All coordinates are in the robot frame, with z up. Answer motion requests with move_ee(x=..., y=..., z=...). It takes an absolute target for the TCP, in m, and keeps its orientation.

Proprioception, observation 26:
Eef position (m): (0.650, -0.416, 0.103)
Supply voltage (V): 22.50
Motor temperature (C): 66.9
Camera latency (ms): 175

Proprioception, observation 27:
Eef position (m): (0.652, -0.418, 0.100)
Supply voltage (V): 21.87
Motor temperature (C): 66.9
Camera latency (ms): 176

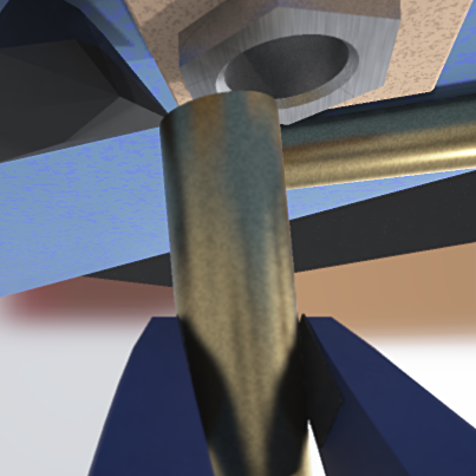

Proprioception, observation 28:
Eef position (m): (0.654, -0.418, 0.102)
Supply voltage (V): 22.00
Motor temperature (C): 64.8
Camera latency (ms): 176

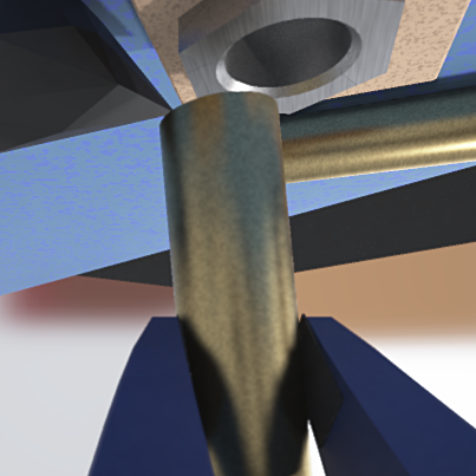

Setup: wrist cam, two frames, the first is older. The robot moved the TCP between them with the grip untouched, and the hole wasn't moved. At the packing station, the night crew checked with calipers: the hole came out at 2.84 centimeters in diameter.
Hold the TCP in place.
move_ee(x=0.654, y=-0.418, z=0.102)
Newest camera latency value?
176 ms
